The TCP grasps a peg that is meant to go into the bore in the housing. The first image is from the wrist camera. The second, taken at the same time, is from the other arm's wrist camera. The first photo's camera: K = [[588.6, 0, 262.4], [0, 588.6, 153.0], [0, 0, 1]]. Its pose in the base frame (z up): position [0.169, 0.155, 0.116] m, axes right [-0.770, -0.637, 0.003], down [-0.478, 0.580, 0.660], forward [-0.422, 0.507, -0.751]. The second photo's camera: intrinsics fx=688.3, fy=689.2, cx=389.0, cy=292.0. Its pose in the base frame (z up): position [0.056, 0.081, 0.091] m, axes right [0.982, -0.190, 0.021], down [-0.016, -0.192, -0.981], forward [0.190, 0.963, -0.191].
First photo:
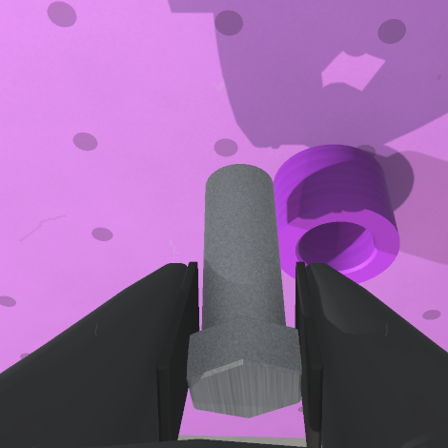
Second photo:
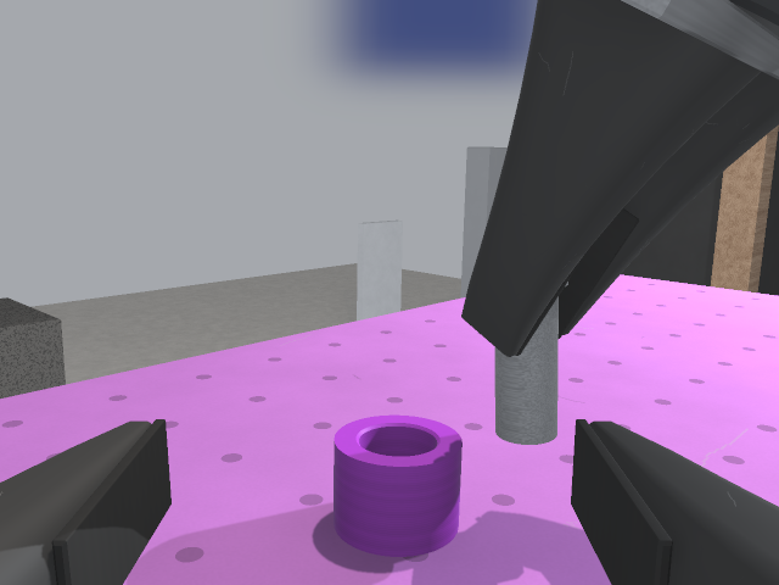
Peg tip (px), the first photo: (239, 188)
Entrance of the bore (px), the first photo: (336, 249)
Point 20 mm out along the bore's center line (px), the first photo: (345, 324)
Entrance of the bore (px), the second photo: (398, 438)
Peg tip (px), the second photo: (526, 432)
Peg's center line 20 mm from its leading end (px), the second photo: (526, 350)
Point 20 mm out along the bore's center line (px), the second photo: (400, 354)
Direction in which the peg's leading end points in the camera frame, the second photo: [0.04, 0.98, 0.20]
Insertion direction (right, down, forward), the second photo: [-0.02, 0.98, 0.19]
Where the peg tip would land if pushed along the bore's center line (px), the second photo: (526, 434)
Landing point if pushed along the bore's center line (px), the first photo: (239, 186)

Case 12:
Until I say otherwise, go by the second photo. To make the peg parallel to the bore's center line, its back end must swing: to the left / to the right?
Right

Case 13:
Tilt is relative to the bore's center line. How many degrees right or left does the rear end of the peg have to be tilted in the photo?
3° right.

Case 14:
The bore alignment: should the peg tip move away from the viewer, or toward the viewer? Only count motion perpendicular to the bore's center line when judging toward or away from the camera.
Toward

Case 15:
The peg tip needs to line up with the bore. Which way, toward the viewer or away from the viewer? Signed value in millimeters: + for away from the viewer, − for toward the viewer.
-8

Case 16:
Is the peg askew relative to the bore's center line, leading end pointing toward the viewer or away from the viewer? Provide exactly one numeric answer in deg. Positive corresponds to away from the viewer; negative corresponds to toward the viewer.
+1

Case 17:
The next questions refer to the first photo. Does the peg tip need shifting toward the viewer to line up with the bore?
No
